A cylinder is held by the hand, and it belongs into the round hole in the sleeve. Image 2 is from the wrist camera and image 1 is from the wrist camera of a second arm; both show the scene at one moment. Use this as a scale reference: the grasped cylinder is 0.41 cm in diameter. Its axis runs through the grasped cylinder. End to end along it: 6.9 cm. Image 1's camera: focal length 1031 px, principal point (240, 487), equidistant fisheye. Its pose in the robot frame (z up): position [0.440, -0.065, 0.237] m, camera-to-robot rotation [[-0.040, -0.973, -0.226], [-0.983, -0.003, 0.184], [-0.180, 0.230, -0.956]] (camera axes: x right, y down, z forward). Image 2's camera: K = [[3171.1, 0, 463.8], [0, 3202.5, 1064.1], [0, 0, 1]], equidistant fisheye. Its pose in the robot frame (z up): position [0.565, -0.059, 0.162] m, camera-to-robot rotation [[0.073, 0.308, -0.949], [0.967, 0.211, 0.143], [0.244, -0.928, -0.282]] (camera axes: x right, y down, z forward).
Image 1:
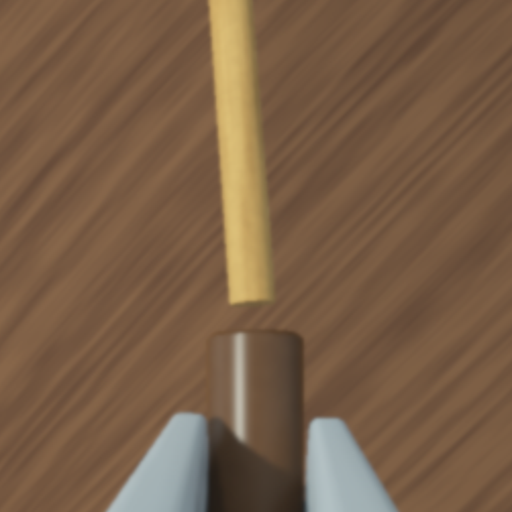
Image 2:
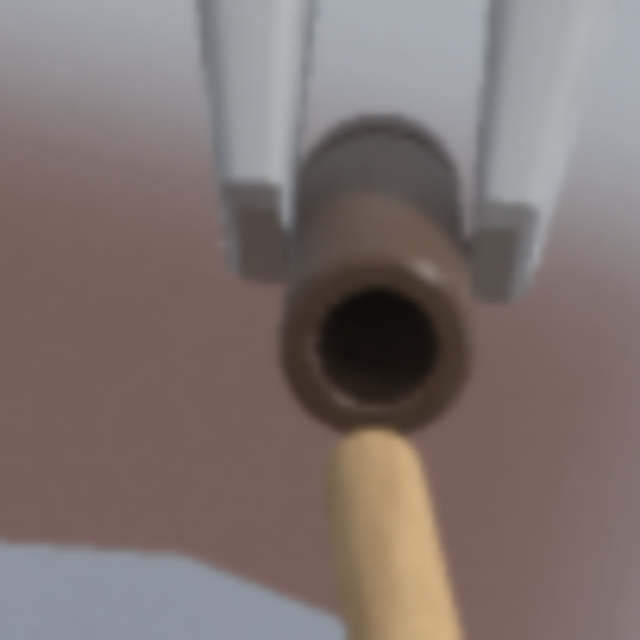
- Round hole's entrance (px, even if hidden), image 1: (255, 334)
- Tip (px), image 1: (252, 303)
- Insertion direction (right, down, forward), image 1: [0.00, 1.00, 0.03]
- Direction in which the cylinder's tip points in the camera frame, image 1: [0.07, 1.00, 0.03]
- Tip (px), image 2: (372, 478)
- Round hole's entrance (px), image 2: (376, 348)
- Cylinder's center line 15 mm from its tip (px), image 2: (397, 610)
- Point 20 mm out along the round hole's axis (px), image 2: (375, 509)
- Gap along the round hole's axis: 3.3 mm
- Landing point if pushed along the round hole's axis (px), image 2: (372, 453)
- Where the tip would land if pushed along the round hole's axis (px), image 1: (253, 340)
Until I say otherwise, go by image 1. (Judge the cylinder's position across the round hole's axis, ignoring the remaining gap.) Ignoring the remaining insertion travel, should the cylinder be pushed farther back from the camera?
No.
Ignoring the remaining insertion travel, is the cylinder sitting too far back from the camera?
Yes.
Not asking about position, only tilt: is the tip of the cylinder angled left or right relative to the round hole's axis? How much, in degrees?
Right, 4°
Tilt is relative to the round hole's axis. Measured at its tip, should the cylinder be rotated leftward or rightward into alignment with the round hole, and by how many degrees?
Leftward, 4°
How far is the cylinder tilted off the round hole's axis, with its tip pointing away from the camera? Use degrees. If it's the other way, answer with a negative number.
0
